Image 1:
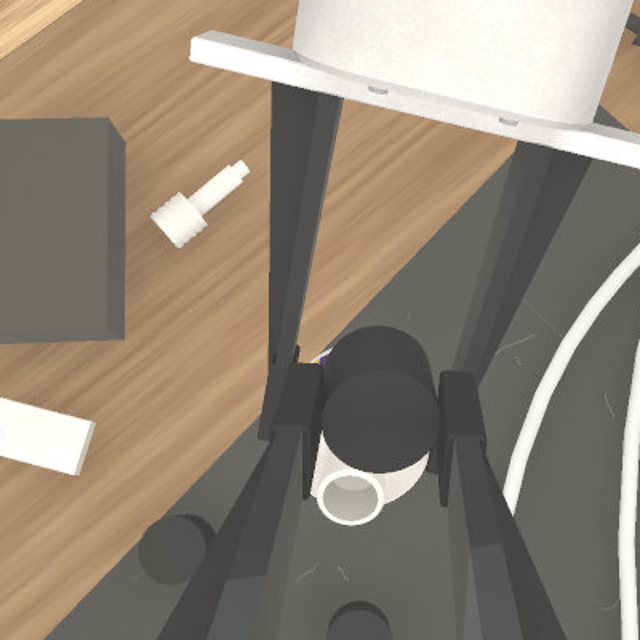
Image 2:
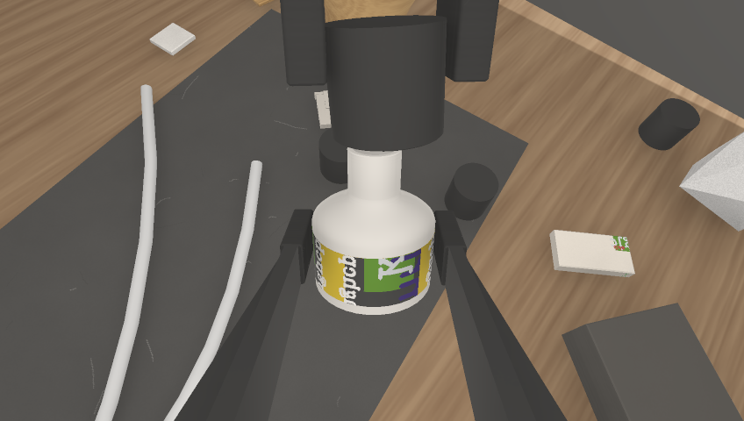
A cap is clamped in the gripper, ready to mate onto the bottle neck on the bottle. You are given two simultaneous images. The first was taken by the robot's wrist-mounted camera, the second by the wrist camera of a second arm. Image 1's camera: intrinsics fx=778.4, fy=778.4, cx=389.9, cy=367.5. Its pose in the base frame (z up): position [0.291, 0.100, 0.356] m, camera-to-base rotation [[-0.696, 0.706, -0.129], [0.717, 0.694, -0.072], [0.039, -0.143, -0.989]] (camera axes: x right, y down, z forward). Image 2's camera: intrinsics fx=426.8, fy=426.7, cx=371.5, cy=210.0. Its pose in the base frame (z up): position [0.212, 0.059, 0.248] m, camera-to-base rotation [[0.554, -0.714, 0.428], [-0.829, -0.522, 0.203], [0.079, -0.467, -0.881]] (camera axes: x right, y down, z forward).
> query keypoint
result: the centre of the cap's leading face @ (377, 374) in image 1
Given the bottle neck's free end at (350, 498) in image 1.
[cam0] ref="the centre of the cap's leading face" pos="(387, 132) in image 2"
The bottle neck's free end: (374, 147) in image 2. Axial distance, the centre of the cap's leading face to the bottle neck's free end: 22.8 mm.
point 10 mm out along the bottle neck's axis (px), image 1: (348, 519)
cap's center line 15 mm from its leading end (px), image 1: (379, 403)
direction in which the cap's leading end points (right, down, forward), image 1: [-0.05, -0.44, 0.90]
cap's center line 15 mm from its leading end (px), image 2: (385, 64)
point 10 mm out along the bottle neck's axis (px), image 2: (374, 120)
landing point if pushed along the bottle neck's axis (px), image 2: (385, 217)
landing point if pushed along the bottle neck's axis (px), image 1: (379, 336)
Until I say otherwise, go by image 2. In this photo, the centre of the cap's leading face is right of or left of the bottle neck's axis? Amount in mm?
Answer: 3.6 mm right
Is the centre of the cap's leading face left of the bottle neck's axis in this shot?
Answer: no
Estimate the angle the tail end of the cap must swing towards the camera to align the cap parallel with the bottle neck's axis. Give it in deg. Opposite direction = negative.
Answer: -0.5
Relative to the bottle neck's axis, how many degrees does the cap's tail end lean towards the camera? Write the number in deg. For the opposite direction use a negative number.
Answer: 0.5
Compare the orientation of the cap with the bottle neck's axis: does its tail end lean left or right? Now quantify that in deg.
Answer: 3.5° left
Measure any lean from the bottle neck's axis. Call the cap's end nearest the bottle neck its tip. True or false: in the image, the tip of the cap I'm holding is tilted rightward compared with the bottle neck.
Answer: True
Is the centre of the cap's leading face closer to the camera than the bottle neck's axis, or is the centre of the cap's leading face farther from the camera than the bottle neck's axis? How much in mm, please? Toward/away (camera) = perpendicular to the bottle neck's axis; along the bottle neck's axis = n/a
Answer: 53.4 mm closer
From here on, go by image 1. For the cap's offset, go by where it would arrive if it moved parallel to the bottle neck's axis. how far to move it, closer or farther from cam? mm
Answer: farther, 53.4 mm
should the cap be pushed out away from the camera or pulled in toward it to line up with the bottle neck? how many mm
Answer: pushed out away from the camera, 53.4 mm
